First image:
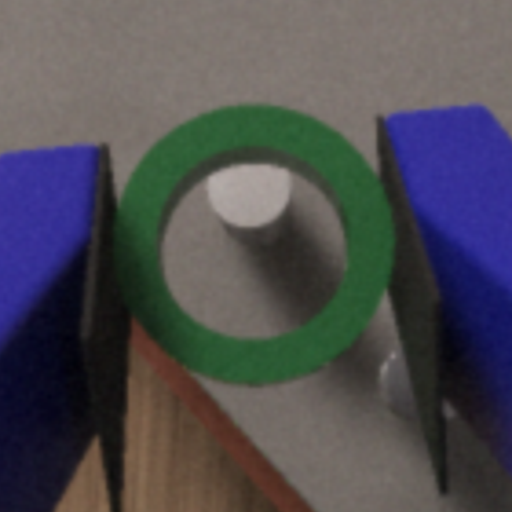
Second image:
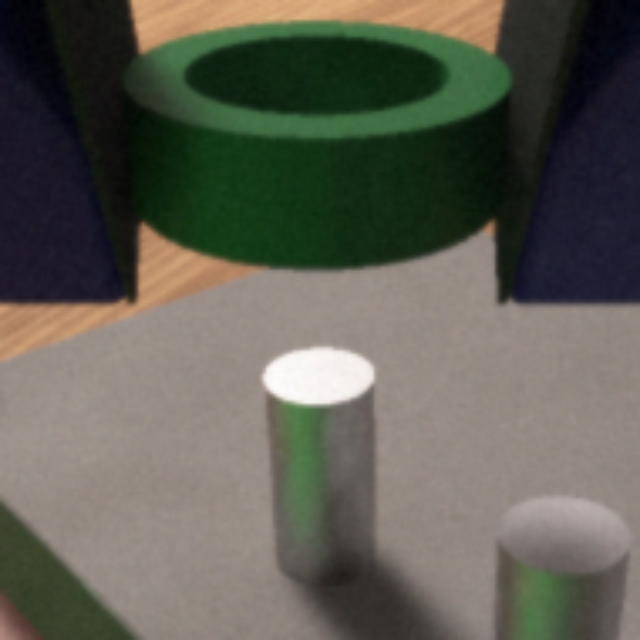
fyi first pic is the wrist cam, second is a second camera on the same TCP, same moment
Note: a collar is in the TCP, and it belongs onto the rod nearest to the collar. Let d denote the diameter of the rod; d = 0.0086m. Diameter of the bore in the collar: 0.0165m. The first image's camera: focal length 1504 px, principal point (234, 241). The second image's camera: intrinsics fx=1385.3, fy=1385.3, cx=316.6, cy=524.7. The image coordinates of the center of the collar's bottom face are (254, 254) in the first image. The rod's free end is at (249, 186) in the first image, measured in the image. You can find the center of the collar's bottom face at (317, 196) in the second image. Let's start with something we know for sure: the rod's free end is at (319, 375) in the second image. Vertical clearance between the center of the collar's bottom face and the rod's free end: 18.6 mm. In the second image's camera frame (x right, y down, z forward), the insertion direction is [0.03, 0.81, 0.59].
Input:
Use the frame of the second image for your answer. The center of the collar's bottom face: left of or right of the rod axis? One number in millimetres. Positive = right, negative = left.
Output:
0
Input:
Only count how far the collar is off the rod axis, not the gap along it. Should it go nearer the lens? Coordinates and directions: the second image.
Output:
No
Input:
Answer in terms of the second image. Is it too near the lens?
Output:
Yes
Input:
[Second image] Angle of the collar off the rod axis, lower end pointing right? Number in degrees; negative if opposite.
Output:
-2
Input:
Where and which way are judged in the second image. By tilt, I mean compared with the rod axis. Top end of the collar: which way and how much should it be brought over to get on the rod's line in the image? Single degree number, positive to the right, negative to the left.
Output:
-2°
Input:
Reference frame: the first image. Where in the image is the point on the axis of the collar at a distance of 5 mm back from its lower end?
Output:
(253, 246)
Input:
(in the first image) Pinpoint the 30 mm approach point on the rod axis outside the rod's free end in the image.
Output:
(232, 131)
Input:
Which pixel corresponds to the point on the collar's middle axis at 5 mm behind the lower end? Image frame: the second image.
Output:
(317, 120)
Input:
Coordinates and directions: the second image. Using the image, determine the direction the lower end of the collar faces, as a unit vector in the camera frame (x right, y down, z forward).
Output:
[0.00, 0.82, 0.57]
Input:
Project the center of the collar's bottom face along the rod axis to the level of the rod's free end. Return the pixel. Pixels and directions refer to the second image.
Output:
(325, 438)
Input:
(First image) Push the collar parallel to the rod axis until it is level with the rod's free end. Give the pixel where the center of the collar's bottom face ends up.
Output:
(262, 273)
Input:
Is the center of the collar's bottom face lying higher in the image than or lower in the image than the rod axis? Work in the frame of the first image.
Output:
lower
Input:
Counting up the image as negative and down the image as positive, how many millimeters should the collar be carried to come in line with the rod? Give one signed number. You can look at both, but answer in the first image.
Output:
-9 mm
